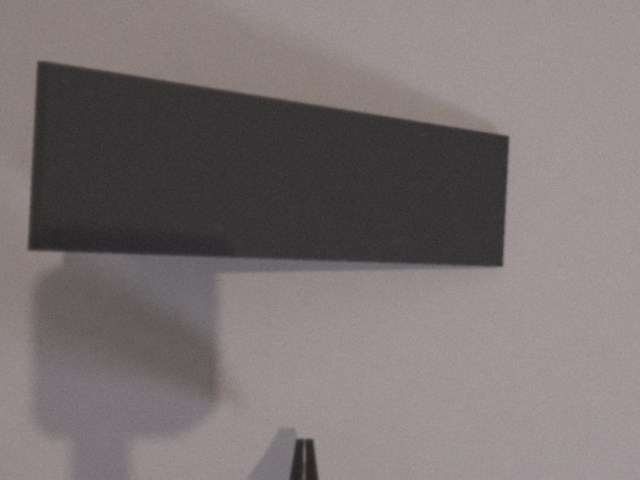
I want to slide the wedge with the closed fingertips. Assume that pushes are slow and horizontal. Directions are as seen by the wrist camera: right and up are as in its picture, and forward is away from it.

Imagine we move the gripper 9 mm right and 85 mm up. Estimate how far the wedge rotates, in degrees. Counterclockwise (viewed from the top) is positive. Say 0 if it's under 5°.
42

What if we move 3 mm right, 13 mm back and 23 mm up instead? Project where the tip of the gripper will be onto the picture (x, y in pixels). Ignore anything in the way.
(317, 377)
